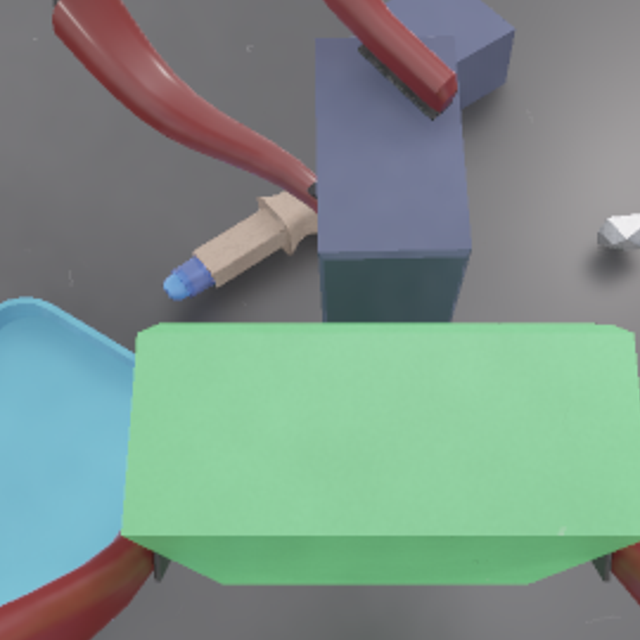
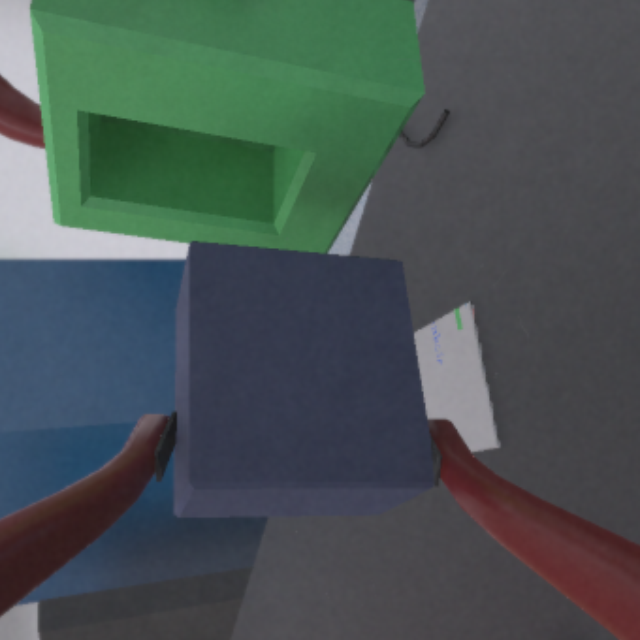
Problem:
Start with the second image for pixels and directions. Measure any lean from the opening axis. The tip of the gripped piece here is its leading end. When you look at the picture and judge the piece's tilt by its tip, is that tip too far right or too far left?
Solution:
The tip is too far left.

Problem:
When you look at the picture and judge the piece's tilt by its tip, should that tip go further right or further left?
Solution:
The tip should go further right.

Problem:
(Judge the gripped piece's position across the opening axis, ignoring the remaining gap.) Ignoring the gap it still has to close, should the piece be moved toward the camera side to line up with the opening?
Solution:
Yes

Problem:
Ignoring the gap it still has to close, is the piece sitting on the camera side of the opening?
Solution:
No

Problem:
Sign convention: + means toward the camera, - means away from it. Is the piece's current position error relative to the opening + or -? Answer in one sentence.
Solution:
The error is -.

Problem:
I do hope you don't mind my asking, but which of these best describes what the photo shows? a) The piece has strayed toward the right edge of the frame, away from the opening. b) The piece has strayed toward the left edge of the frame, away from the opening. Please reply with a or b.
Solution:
a

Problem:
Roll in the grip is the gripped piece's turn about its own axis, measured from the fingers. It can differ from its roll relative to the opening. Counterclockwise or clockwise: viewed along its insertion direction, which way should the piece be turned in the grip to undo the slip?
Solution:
It should be turned counterclockwise in the grip.

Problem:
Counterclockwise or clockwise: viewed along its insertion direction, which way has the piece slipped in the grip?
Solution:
It has slipped clockwise in the grip.

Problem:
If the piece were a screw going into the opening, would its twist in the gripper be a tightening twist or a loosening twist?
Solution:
It would be a tightening twist of 14 degrees.
